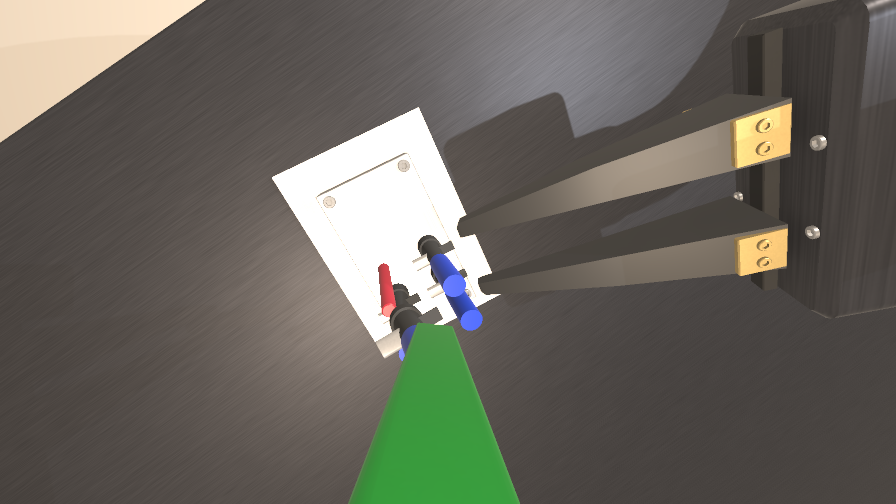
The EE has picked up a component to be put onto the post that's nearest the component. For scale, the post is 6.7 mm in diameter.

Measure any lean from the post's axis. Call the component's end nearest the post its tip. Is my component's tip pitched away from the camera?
Yes.
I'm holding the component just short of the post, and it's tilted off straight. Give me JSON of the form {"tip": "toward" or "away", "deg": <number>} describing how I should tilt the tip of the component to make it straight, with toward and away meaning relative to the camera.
{"tip": "toward", "deg": 16}
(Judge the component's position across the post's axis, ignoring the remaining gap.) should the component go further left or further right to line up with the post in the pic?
further left
